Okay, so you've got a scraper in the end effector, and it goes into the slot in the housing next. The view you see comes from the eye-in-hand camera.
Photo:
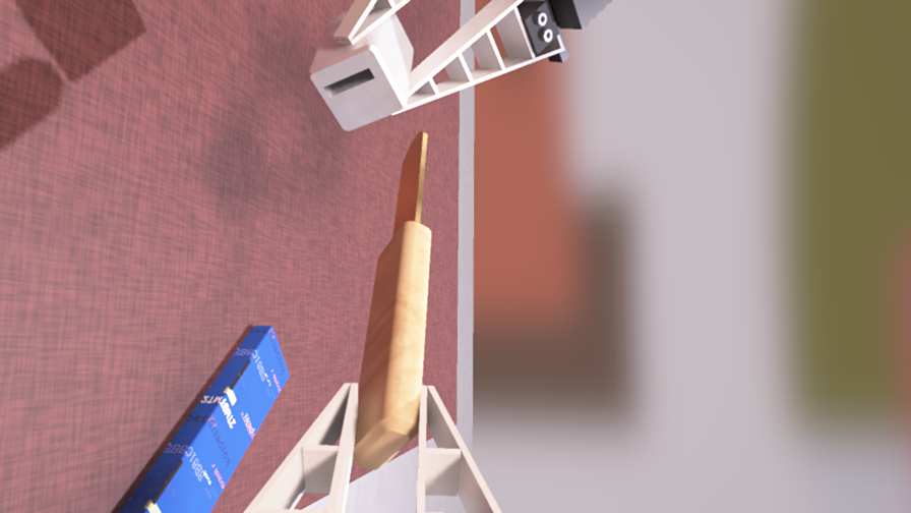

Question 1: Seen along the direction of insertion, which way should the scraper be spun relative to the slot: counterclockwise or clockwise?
It should be spun clockwise.
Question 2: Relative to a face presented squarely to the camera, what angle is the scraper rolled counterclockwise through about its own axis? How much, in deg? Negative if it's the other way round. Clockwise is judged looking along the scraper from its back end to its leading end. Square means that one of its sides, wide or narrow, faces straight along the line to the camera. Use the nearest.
-24
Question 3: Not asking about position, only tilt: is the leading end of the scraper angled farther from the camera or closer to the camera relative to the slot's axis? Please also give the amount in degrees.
0°
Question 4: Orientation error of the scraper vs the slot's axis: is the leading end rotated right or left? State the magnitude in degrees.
0°
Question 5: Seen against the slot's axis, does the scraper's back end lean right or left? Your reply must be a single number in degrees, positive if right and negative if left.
0
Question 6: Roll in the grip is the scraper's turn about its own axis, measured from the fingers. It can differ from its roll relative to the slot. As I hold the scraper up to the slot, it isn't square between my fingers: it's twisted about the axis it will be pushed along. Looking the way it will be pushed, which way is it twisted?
Clockwise
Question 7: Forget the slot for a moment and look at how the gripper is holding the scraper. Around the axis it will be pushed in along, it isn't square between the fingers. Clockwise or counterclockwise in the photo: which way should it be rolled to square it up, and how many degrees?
counterclockwise, 28 degrees
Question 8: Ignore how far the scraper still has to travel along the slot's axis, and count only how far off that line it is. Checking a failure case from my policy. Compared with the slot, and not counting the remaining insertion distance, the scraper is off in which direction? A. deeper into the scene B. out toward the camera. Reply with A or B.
A
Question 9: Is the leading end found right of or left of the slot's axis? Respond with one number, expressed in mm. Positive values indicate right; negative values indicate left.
28.6
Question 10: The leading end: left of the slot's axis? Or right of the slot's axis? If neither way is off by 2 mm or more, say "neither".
Right
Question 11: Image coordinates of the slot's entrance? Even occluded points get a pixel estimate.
(349, 82)
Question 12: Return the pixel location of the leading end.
(415, 138)
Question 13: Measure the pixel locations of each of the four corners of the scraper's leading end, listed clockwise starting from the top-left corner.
(419, 130), (421, 132), (412, 145), (410, 144)
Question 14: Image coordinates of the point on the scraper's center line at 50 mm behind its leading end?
(407, 218)
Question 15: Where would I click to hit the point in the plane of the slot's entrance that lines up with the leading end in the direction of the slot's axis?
(415, 137)
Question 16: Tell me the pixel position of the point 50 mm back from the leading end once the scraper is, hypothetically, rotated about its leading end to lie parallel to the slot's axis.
(407, 218)
